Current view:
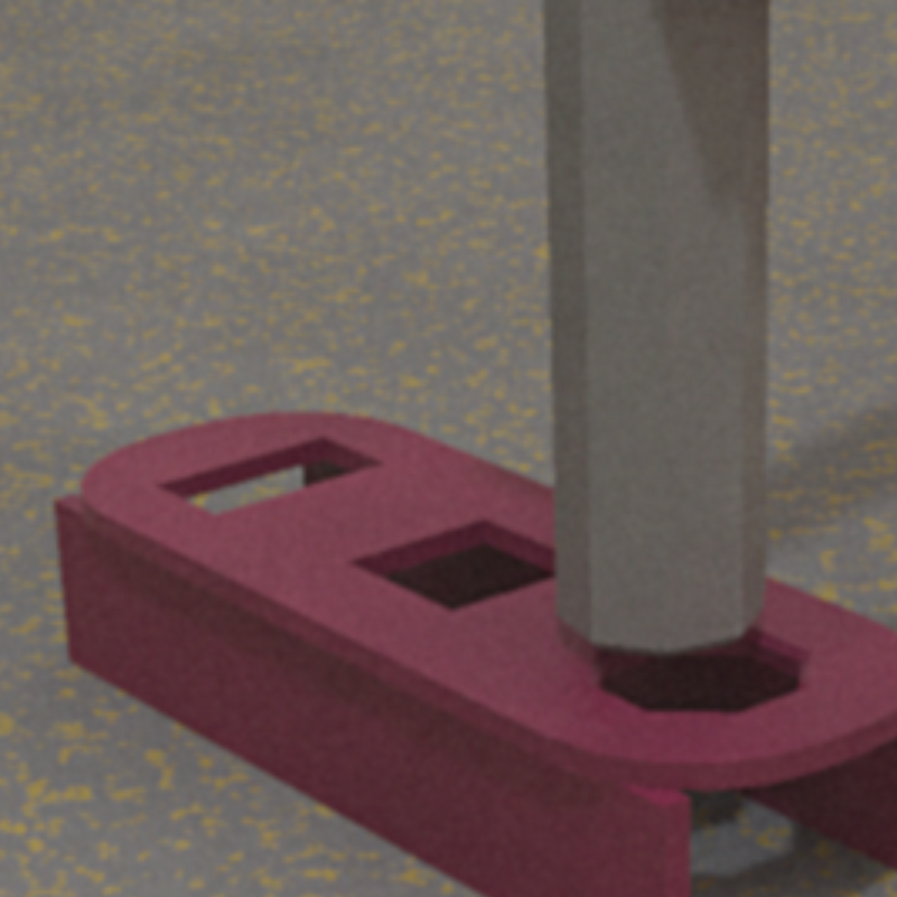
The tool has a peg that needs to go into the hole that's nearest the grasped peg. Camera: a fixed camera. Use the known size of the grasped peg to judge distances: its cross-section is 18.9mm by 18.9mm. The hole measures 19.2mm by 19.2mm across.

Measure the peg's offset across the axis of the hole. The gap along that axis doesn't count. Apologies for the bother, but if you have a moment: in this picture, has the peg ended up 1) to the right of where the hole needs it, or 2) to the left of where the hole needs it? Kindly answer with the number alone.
2

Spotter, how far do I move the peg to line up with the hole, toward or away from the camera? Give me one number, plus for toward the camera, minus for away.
+6.1 mm

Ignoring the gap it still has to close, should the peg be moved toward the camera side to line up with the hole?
Yes
